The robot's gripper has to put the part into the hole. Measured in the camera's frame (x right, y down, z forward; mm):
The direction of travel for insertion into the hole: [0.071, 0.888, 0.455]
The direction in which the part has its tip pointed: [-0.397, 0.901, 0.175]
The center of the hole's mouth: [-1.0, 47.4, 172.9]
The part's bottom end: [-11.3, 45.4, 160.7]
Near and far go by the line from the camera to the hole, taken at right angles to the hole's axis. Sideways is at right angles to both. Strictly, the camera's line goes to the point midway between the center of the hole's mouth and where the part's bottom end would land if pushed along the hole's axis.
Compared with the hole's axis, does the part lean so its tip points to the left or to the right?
Left

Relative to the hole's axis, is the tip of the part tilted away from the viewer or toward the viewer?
Toward

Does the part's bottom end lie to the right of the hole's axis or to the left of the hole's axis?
Left

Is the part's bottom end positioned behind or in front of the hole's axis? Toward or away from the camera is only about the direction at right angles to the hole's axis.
In front
